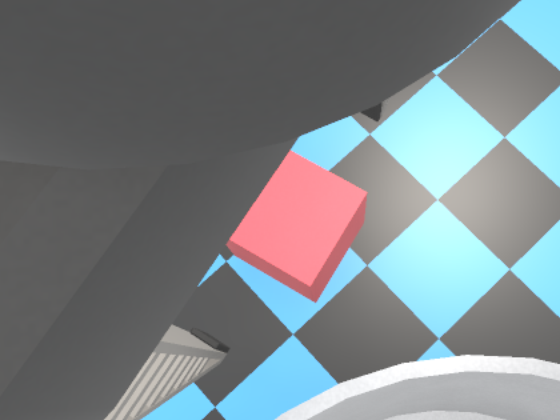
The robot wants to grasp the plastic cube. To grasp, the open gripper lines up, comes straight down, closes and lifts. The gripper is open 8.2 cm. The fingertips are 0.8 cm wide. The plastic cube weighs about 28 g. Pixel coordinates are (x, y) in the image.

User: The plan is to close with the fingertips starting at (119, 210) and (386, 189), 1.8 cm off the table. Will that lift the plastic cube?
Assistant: No.
